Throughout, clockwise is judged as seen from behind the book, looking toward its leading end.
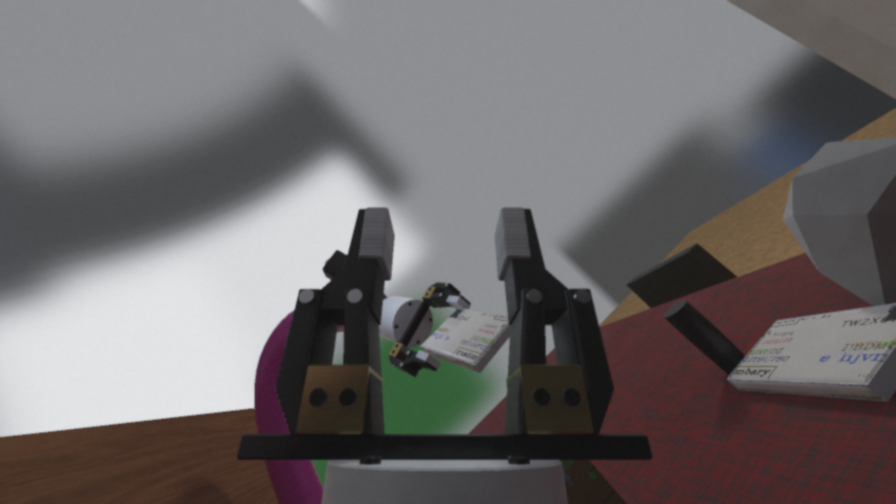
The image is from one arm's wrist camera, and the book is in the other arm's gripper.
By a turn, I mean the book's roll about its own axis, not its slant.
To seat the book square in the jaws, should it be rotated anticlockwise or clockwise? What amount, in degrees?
clockwise, 18.7°
